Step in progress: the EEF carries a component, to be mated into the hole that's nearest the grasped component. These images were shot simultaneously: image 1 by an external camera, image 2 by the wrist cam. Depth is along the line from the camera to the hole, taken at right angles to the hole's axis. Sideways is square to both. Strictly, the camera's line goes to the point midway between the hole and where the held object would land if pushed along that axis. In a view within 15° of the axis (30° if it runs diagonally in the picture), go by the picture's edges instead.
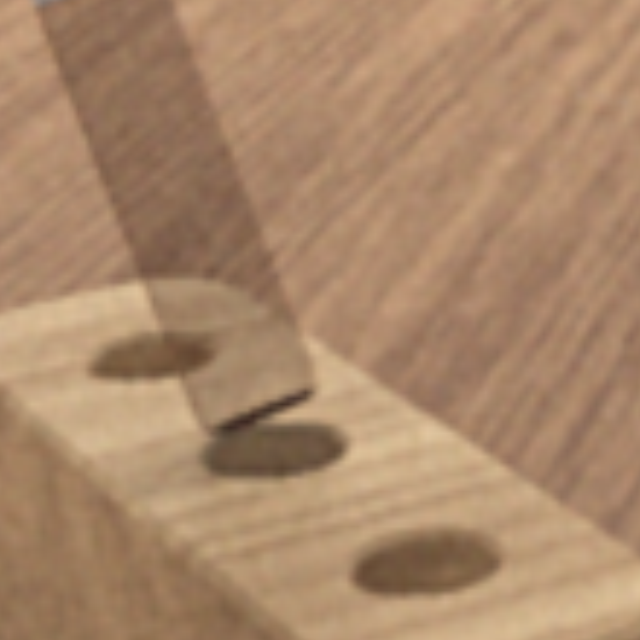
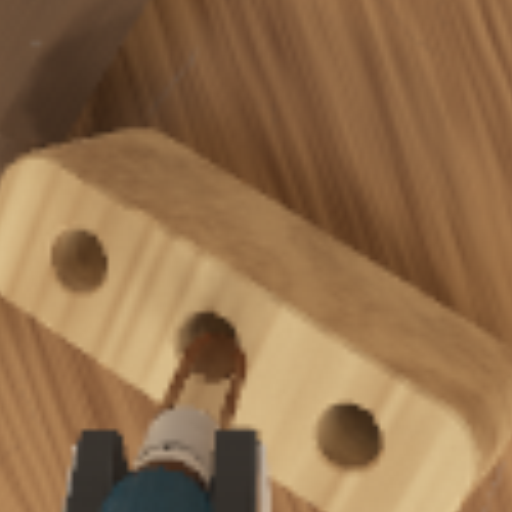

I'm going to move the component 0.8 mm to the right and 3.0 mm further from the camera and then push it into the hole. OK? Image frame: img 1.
Not yet. That move goes the wrong way. Swing the component's rear end 16 deg to the right and 14 deg nearer to the camera, pivoting on its tip. Move the component 0.8 mm to the right and 3.0 mm nearer to the camera. Then guide it straight in.
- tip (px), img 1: (262,412)
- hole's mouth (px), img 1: (275,450)
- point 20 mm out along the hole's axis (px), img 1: (255,214)
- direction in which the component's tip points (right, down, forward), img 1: [0.34, 0.93, 0.09]
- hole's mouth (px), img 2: (206,346)
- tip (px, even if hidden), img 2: (215,362)
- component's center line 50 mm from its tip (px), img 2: (172,481)
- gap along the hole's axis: 2.2 mm
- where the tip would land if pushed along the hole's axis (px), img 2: (221,359)
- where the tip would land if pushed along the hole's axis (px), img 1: (265,437)
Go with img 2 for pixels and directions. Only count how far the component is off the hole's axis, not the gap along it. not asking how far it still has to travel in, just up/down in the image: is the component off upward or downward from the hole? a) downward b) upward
a
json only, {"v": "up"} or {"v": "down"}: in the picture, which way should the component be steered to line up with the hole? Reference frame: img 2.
{"v": "up"}
